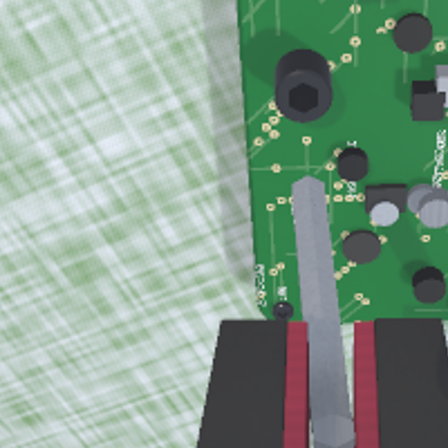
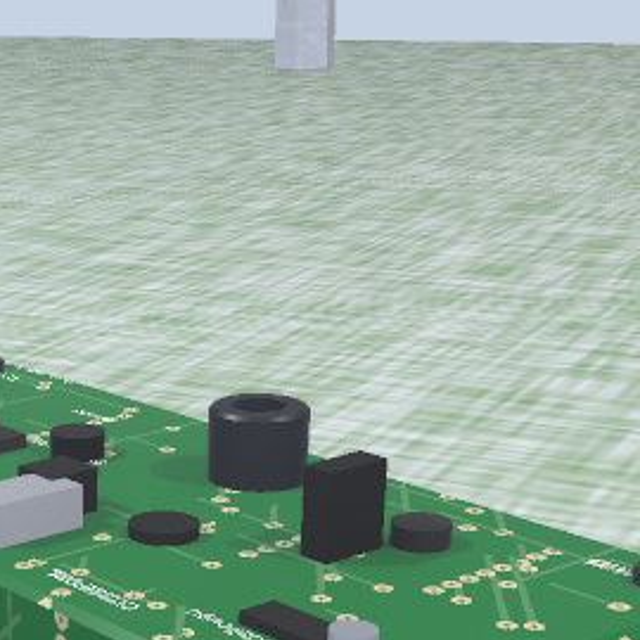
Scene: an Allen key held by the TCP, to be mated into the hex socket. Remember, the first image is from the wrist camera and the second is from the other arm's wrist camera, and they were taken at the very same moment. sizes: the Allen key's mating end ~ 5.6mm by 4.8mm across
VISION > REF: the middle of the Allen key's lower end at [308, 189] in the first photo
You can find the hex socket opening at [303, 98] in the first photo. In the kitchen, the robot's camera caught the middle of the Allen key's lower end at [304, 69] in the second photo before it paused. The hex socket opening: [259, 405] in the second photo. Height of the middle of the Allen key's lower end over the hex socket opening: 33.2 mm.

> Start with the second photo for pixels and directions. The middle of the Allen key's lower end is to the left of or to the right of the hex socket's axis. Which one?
right
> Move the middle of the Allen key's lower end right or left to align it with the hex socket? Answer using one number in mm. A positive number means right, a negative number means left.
-3.0
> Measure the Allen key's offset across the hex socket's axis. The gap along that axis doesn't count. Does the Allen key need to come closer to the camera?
No.
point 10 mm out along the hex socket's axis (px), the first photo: [304, 129]
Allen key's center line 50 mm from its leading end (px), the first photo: [332, 433]
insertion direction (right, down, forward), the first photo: [-0.01, -0.74, 0.67]
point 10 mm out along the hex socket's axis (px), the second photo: [263, 307]
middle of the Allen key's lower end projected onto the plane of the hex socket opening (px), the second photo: [289, 413]
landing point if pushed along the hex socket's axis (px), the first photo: [303, 75]
